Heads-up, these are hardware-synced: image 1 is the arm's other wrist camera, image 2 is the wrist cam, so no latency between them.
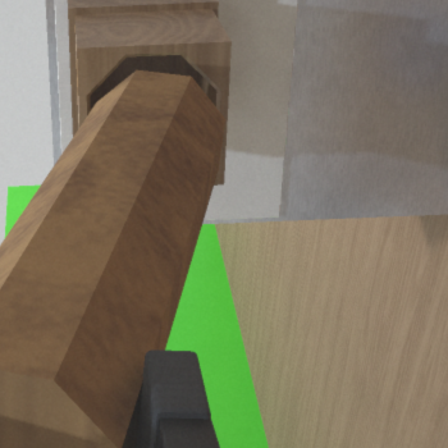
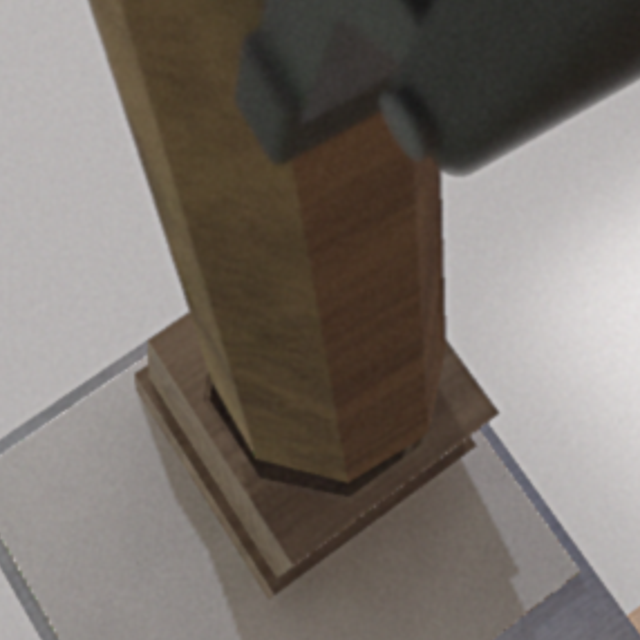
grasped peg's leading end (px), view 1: [157, 136]
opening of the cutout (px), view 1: [153, 119]
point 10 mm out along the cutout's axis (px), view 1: [156, 131]
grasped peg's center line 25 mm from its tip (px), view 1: [140, 172]
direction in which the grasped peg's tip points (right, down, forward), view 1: [0.25, -0.52, 0.82]
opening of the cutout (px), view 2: [322, 376]
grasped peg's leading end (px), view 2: [328, 362]
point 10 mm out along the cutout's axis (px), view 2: [327, 365]
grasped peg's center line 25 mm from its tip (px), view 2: [317, 297]
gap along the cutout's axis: 13.0 mm
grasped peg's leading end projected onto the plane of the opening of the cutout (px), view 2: [321, 376]
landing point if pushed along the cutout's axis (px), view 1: [153, 119]

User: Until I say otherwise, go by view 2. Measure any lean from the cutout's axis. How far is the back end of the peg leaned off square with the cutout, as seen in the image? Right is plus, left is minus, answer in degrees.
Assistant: -8.5°

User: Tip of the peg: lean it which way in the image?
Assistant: Left

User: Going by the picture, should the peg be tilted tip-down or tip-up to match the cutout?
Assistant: tip-up
